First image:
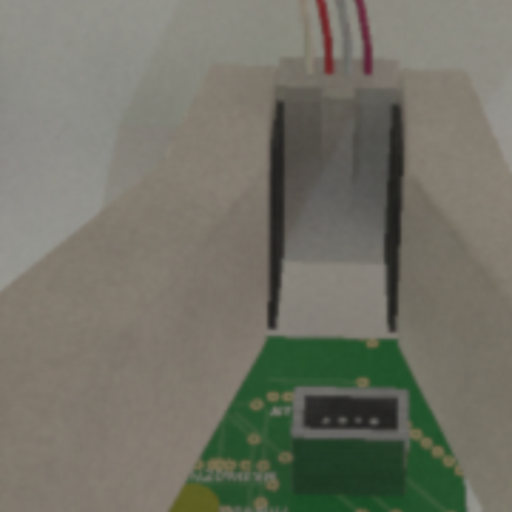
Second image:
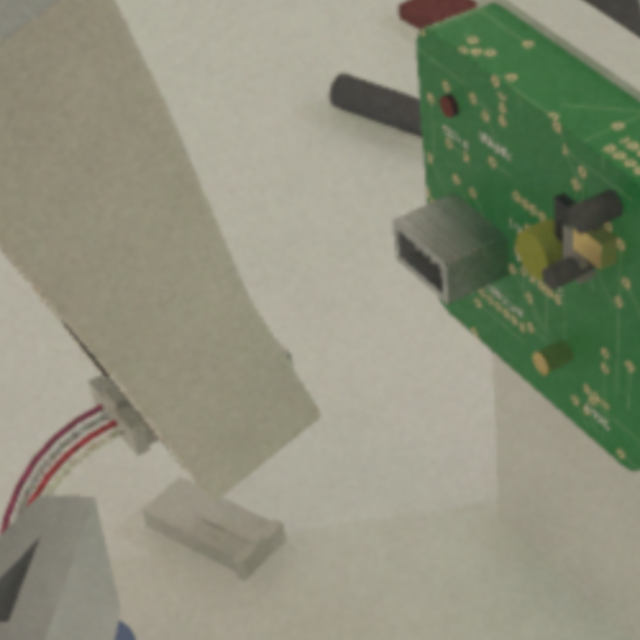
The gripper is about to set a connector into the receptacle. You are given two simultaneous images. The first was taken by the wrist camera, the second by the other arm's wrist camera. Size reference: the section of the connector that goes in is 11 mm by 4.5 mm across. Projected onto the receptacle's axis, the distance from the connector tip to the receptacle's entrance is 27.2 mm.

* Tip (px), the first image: (334, 250)
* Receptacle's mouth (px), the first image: (350, 412)
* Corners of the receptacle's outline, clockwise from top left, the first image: (304, 394), (397, 397), (398, 430), (302, 428)
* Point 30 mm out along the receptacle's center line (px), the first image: (357, 237)
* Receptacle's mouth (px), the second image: (420, 261)
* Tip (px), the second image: (273, 344)
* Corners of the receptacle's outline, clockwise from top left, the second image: (397, 228), (441, 266), (443, 294), (399, 256)
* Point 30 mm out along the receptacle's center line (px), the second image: (247, 339)
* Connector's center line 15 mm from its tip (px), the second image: (181, 387)
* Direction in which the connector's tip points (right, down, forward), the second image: [0.78, -0.44, 0.43]
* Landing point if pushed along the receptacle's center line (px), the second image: (430, 273)
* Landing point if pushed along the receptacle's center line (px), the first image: (330, 408)
